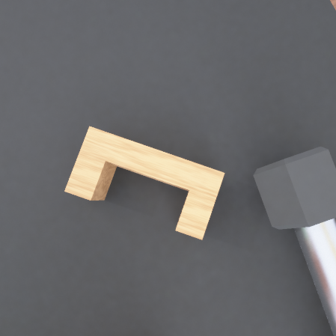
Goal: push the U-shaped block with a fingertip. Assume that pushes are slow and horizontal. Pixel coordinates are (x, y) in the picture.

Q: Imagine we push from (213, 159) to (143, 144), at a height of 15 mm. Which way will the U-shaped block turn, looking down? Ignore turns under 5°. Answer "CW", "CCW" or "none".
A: none
